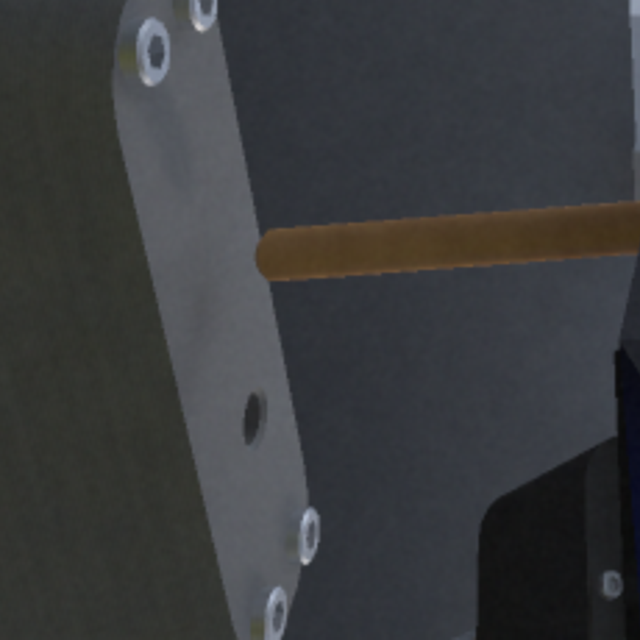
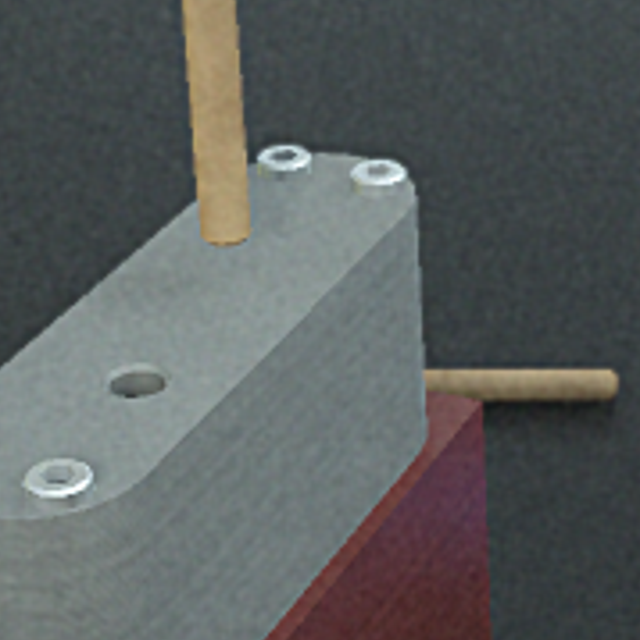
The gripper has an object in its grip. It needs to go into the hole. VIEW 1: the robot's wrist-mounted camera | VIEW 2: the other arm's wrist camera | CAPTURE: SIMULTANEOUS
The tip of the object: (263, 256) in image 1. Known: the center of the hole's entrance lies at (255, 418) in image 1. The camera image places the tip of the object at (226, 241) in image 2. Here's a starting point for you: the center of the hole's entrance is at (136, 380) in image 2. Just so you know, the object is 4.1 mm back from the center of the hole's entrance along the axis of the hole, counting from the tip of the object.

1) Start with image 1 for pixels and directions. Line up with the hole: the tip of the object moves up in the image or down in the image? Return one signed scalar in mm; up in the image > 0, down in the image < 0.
-15
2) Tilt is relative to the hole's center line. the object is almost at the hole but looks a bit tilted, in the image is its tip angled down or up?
its tip is angled down.
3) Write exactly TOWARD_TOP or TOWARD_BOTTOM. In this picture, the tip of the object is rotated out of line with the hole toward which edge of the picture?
TOWARD_BOTTOM
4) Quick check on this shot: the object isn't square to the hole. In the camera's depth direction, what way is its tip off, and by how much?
Away from the camera, 5°
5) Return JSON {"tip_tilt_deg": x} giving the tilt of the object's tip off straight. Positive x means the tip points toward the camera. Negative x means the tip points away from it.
{"tip_tilt_deg": -5}
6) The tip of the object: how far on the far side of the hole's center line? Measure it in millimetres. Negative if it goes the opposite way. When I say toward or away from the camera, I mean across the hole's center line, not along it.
-12
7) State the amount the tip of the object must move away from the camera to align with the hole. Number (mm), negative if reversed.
+12
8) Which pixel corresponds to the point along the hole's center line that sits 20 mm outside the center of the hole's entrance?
(466, 411)
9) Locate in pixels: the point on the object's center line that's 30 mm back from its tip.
(593, 230)
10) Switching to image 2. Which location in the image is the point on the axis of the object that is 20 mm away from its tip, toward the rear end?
(211, 31)
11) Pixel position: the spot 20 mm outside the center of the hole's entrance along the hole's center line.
(116, 168)
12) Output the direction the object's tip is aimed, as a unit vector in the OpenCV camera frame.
[0.09, 0.96, 0.27]
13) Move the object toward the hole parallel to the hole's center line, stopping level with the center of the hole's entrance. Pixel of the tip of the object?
(229, 281)
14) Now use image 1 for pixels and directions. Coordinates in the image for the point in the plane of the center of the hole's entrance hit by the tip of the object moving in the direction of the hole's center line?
(216, 257)
